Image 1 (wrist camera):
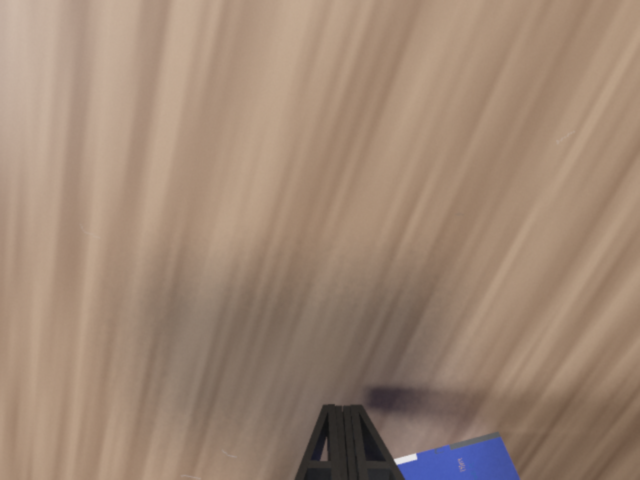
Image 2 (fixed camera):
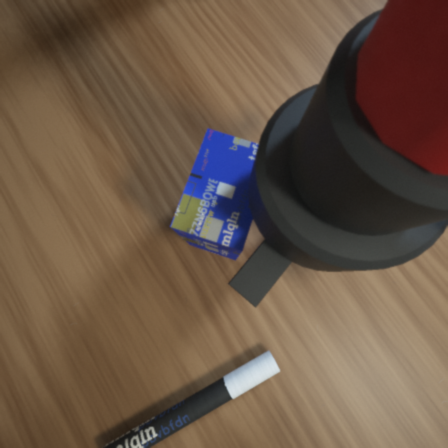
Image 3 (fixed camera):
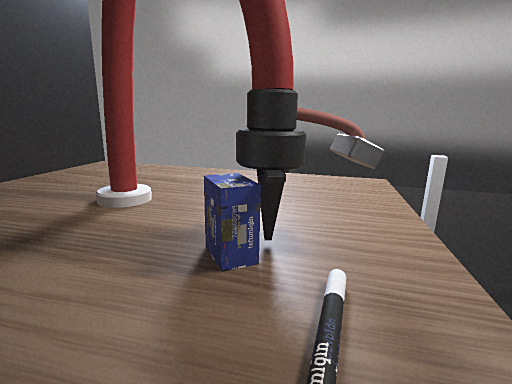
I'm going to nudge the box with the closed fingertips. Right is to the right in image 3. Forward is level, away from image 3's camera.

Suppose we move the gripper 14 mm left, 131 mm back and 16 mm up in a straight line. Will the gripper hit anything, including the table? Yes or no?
Yes
